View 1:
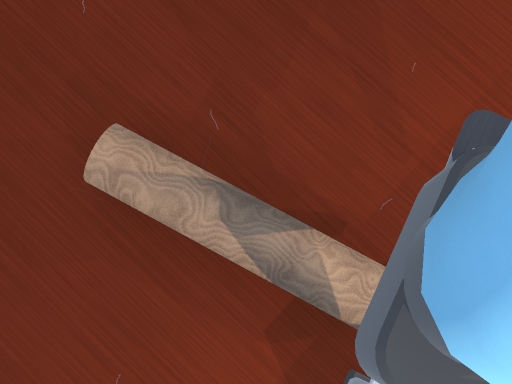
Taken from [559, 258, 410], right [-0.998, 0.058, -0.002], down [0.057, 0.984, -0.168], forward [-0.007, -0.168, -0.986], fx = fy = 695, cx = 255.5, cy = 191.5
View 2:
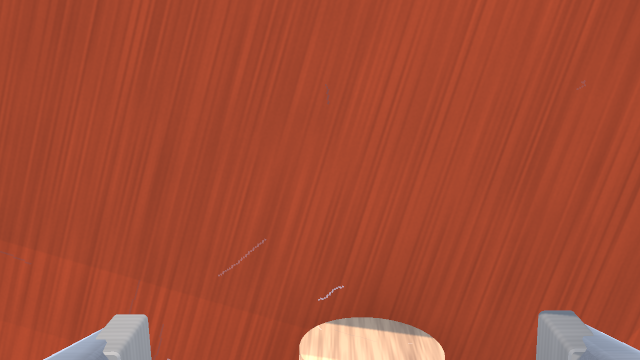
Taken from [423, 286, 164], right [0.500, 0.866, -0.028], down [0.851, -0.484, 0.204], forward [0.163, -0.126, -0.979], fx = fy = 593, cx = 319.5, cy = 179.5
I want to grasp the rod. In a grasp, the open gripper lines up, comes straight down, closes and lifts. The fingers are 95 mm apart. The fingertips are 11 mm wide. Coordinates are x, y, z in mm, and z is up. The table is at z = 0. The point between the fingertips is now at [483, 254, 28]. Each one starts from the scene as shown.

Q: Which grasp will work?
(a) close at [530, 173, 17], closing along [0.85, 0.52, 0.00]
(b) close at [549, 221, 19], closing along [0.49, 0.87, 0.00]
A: (b)

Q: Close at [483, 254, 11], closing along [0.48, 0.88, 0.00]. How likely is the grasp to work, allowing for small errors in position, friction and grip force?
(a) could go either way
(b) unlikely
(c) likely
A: a

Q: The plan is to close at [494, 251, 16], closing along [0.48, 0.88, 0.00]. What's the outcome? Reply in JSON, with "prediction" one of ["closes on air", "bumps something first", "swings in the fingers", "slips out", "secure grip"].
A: {"prediction": "secure grip"}

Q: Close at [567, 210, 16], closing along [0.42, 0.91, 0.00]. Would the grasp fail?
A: No

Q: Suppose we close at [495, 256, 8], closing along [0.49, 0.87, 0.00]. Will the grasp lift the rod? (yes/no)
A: yes

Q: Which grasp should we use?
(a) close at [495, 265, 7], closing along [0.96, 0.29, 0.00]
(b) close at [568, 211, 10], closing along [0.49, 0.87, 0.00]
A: (b)

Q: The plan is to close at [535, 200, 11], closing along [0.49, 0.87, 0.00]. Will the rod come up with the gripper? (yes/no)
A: yes
